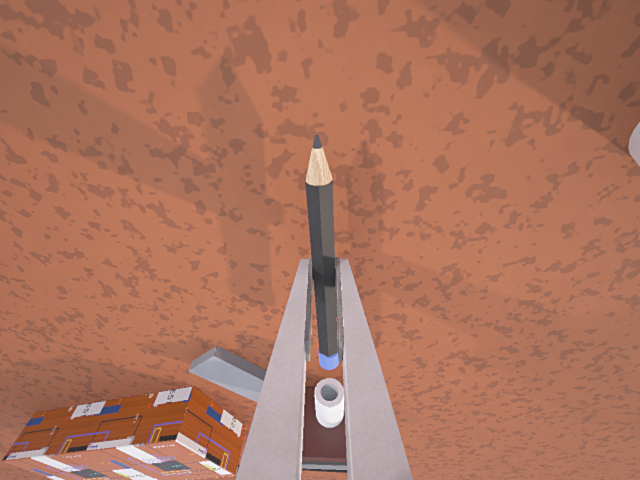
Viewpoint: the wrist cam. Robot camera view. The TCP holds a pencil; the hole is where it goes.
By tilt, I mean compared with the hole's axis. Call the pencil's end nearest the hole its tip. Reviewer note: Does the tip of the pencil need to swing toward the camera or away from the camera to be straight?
The tip needs to swing 3° away from the camera.

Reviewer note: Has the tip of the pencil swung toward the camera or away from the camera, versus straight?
The tip has swung 3° toward the camera.

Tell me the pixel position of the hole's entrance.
[329, 392]

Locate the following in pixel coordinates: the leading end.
[329, 361]

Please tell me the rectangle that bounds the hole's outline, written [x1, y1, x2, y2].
[320, 383, 338, 401]

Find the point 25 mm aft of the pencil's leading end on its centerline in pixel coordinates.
[327, 330]

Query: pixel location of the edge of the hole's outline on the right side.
[338, 391]

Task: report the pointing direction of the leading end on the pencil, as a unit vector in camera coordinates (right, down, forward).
[0.04, 0.80, 0.60]

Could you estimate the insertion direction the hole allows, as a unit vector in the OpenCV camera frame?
[0.02, 0.76, 0.64]

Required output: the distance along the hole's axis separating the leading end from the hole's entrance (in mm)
36.3

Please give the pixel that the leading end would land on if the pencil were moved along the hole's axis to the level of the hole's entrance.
[329, 395]
